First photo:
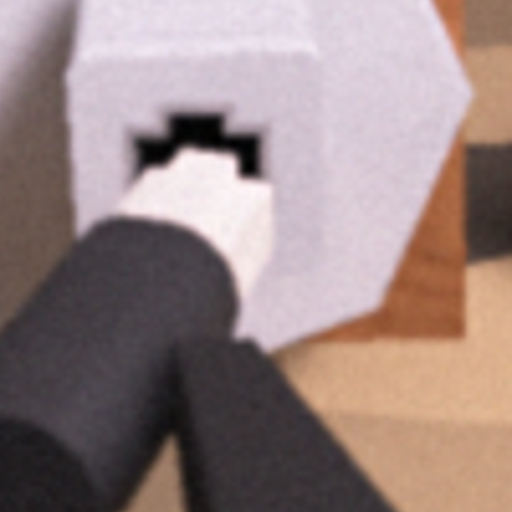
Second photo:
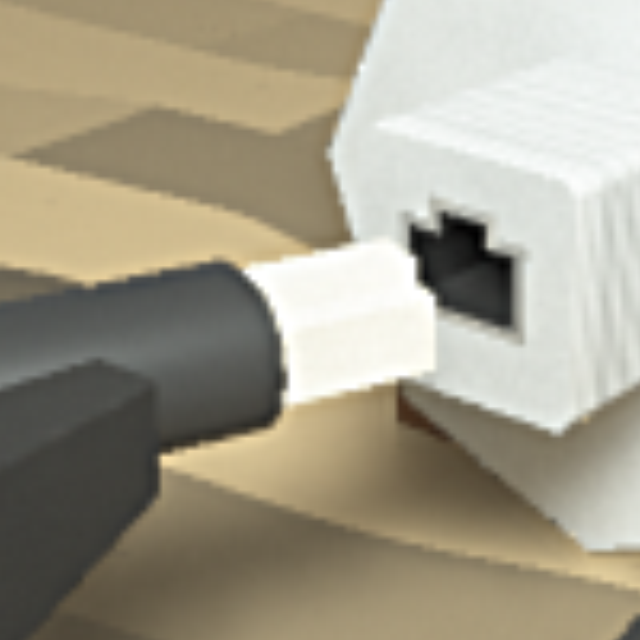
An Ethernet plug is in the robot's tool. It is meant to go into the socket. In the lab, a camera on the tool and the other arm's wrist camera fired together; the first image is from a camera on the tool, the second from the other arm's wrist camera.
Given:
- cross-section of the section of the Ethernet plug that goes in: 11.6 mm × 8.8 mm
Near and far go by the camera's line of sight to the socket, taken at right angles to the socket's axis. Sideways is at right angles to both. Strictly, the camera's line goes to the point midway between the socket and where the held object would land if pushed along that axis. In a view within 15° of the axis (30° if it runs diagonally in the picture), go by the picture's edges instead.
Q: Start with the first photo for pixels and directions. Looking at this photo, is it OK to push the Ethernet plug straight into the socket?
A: No. Swing the Ethernet plug's tail end 20° right, pivoting on its tip. Move the Ethernet plug 1.1 mm left. Then guide it straight in.
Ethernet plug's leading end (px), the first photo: (212, 207)
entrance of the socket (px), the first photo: (198, 168)
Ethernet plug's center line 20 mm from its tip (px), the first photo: (136, 313)
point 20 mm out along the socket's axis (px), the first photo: (204, 265)
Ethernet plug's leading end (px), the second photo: (402, 308)
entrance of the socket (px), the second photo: (461, 277)
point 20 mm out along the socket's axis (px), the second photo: (312, 346)
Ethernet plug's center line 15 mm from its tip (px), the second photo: (247, 342)
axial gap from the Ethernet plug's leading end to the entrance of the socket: 9.5 mm
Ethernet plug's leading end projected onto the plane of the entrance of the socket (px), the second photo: (470, 276)
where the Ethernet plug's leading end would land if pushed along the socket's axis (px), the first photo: (208, 164)
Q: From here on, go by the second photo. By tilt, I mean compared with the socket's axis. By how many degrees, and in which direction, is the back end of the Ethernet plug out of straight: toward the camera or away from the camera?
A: 17°, away from the camera
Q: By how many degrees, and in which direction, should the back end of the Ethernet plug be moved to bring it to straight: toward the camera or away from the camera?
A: 17°, toward the camera
